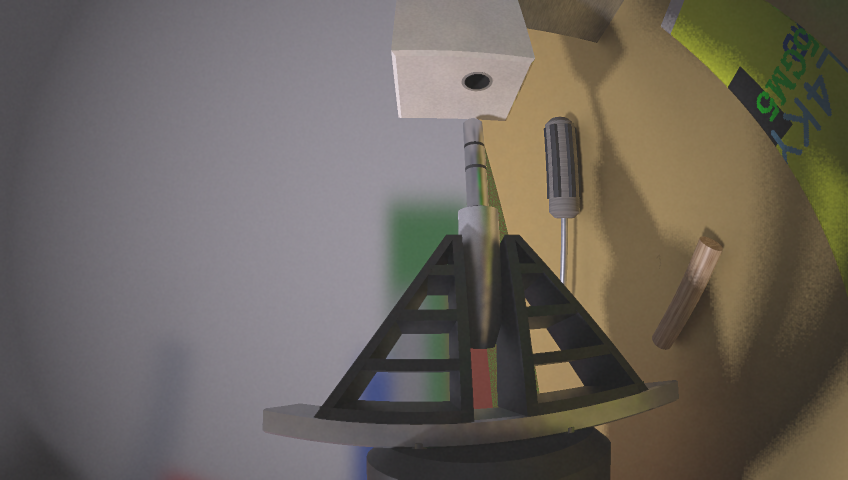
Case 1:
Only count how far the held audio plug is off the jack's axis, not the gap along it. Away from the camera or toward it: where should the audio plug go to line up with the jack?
Toward it
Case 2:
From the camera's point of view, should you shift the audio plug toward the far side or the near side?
The near side
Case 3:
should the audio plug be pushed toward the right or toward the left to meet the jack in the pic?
toward the right
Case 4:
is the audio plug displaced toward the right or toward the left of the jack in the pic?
toward the left
